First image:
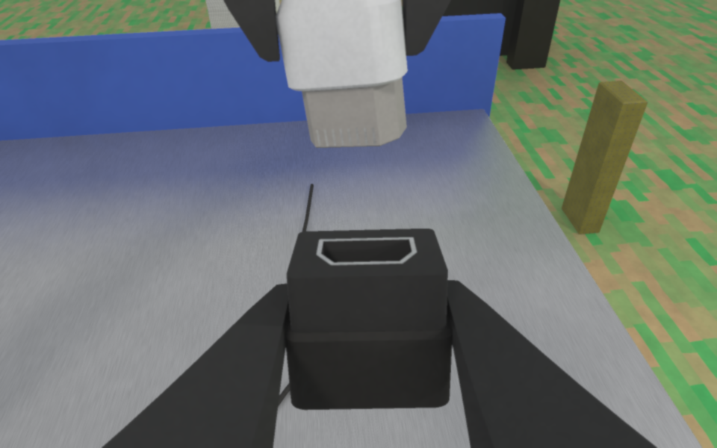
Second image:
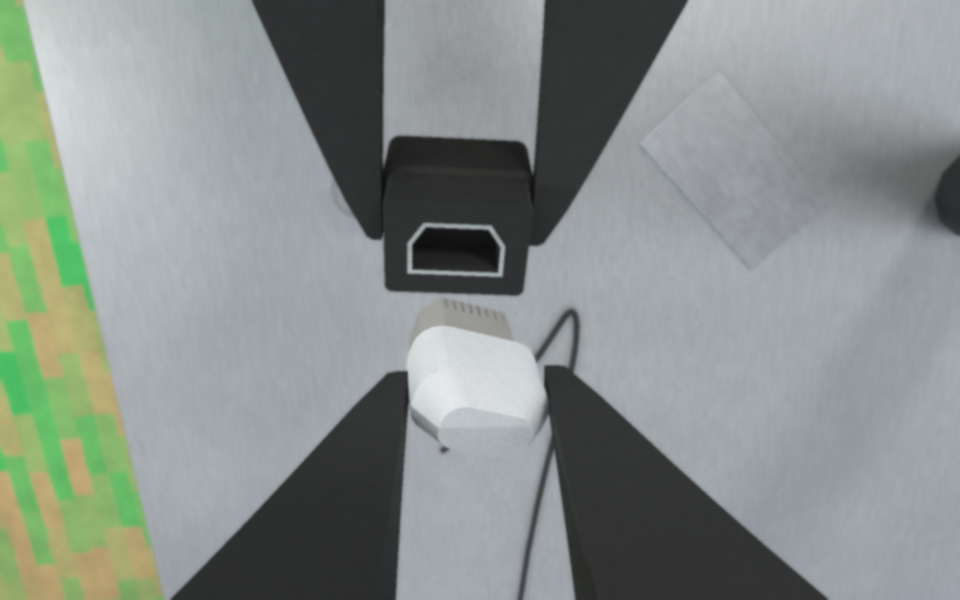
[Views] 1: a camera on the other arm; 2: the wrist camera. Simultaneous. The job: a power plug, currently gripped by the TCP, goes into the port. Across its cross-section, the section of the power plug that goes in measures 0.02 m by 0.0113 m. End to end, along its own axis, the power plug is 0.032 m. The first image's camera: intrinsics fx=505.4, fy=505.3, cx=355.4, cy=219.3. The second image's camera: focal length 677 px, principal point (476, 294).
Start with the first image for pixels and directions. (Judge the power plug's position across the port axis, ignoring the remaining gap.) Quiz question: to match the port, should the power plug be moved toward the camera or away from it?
Toward it
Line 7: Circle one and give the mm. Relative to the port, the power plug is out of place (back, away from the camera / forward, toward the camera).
Back, away from the camera, 3 mm
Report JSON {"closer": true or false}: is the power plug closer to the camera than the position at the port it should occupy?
{"closer": false}
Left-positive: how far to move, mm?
-2 mm
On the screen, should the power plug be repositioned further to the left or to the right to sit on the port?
It should be repositioned further to the right.
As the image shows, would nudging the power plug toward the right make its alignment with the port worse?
No
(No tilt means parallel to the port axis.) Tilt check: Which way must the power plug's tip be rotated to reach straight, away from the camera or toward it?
The tip must be rotated 5° toward the camera.
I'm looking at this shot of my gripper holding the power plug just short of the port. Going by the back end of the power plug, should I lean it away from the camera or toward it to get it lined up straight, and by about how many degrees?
Away from the camera, 5°
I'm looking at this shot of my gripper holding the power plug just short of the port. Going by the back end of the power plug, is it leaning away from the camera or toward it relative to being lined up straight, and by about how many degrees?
Toward the camera, 5°
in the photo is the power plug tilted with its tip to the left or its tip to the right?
right
